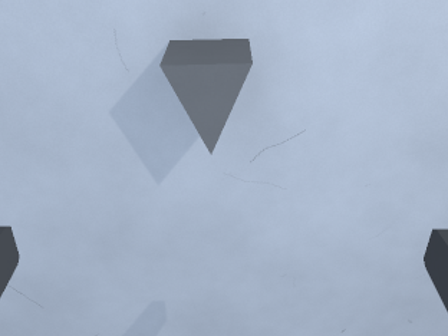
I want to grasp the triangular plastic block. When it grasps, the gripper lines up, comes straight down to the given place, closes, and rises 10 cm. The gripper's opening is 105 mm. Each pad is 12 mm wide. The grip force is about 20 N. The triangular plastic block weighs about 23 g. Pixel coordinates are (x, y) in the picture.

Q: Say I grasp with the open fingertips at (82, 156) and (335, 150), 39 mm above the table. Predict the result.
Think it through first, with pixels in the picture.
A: Way in: clear.
Between the pads: nothing. They close 2 mm short of it.
Answer: The fingers miss it, and close on air.
